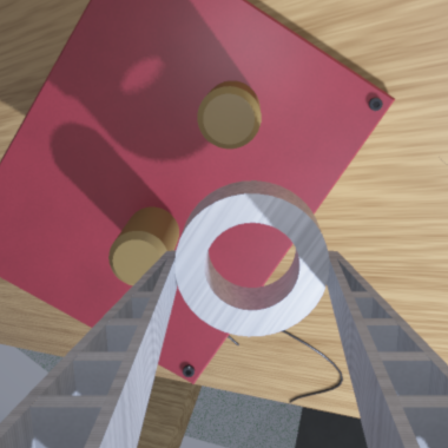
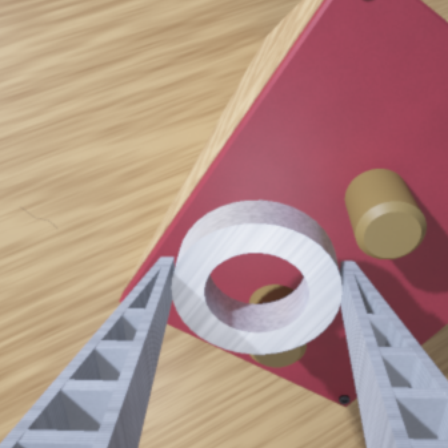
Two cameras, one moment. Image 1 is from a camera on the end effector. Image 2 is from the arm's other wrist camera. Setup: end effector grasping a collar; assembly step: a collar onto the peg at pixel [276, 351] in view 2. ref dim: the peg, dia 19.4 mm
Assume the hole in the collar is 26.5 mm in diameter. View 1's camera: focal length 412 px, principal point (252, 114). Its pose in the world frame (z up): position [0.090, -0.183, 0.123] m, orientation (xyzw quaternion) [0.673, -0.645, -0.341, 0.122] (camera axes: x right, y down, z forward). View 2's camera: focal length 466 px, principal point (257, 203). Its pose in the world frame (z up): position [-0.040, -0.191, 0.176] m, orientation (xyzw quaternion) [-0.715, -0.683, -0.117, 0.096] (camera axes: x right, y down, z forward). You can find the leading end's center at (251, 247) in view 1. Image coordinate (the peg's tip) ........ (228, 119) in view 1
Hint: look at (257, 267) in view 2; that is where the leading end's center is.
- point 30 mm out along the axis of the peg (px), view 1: (221, 143)
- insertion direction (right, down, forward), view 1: [0.00, -0.17, 0.99]
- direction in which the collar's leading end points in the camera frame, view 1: [-0.01, -0.17, 0.98]
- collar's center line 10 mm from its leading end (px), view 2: (256, 292)
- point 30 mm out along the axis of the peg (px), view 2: (279, 438)
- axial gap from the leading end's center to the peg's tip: 5.4 mm
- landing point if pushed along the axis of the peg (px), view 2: (257, 255)
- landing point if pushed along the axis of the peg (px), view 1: (251, 239)
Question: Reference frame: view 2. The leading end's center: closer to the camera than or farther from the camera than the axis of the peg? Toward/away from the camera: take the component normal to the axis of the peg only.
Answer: closer
